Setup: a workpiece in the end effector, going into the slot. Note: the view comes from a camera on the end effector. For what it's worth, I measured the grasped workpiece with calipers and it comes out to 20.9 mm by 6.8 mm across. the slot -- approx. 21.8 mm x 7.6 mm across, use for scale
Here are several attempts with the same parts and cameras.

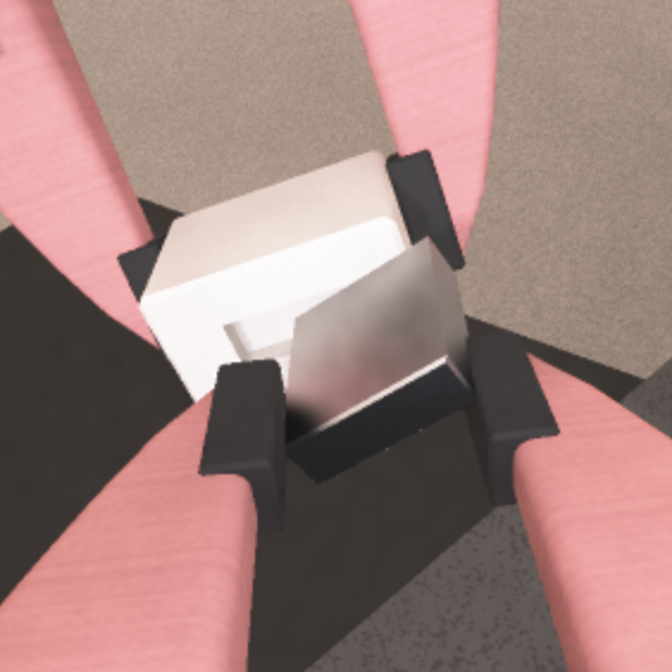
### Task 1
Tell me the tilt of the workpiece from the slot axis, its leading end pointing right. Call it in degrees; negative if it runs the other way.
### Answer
2
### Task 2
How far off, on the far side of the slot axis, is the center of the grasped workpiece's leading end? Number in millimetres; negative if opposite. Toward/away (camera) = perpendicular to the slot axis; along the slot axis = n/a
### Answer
-6
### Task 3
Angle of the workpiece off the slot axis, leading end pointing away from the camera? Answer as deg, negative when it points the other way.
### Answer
-2
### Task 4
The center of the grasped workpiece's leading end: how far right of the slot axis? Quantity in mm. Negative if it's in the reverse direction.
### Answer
9
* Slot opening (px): [307, 324]
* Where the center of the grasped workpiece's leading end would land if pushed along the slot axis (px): [373, 286]
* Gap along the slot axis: 2 mm

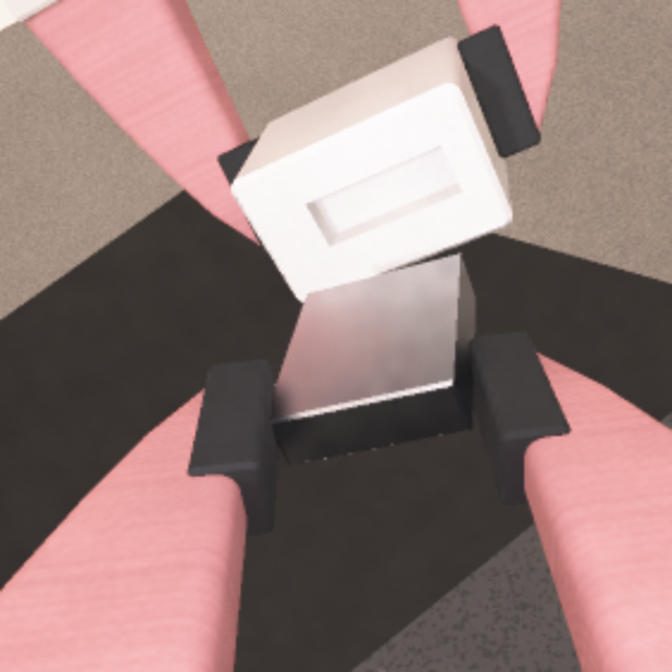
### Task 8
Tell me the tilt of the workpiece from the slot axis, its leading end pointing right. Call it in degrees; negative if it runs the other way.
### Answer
1
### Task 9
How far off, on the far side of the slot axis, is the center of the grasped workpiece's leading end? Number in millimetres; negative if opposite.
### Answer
5
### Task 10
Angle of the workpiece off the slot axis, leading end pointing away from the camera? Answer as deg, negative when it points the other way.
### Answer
-2
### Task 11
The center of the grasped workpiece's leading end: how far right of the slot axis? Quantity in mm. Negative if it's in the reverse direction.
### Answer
3
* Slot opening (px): [383, 198]
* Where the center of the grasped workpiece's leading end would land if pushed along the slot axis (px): [399, 234]
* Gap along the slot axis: 17 mm

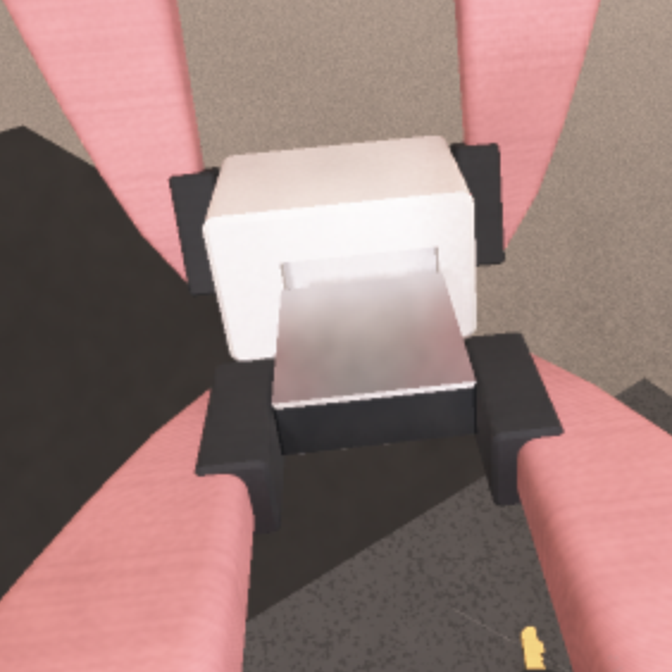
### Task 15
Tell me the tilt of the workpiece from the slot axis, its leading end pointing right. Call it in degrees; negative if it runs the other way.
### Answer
0
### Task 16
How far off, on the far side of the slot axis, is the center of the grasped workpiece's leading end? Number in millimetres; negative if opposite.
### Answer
0
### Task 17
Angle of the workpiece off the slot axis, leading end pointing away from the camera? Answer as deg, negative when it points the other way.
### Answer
0
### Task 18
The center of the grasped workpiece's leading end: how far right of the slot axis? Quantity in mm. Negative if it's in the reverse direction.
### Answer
0
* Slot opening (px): [361, 279]
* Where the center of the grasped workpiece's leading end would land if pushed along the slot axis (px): [361, 279]
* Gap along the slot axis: 7 mm

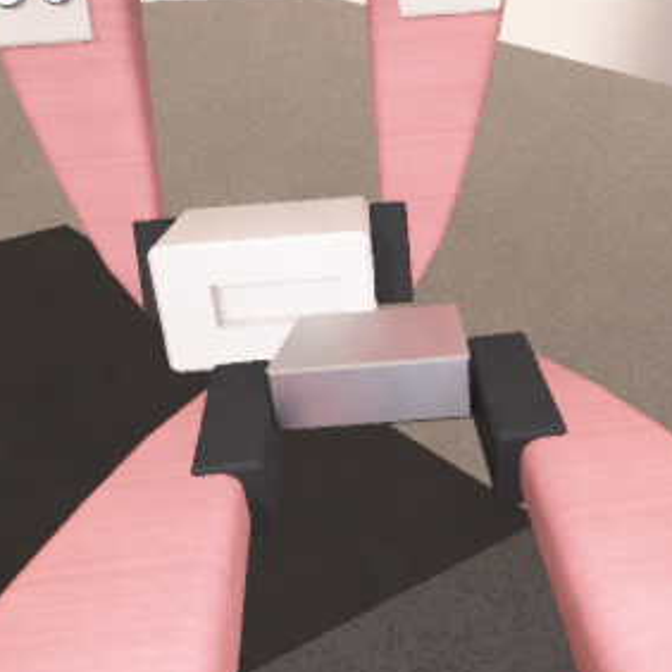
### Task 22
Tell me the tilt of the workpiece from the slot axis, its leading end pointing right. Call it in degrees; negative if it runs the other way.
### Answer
4
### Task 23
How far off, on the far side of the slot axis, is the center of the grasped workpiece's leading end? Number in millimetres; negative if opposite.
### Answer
-8
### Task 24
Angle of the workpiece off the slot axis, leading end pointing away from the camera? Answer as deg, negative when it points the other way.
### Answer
8
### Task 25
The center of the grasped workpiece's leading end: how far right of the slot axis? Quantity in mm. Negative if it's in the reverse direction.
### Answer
16
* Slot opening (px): [278, 303]
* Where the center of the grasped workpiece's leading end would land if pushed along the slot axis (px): [377, 273]
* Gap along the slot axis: 27 mm

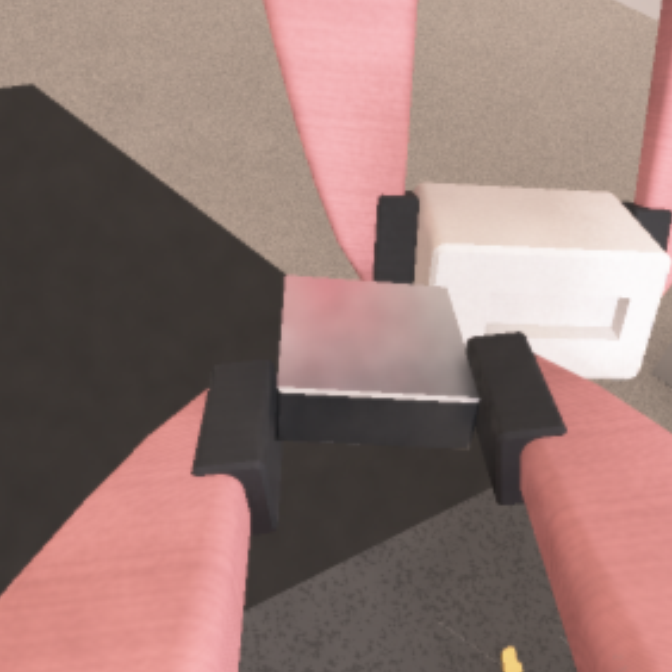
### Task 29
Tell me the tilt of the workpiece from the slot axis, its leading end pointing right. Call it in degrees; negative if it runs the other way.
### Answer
0
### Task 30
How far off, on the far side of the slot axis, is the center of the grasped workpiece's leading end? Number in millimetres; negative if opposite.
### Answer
-19
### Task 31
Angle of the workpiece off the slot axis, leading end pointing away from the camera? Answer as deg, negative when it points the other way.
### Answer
0
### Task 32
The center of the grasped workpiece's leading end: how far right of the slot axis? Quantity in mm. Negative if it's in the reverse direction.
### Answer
-25
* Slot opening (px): [556, 317]
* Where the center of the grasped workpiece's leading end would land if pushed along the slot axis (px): [360, 265]
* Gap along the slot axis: 11 mm

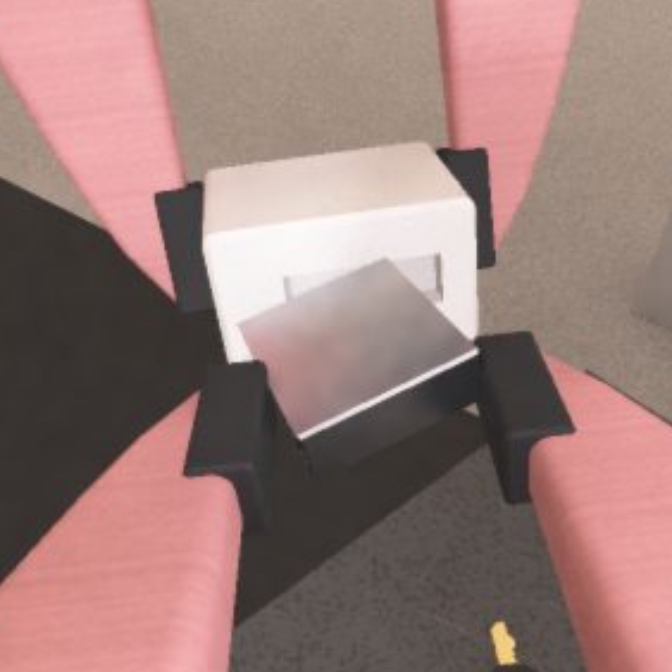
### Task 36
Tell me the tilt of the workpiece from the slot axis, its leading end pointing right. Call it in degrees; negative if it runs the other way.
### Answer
-12
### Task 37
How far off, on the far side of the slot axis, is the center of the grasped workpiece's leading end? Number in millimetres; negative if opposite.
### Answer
-2
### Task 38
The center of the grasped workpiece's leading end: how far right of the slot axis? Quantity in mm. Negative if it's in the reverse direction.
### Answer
-7
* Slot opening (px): [365, 290]
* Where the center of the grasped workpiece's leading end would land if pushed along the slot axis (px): [315, 292]
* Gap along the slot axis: 5 mm
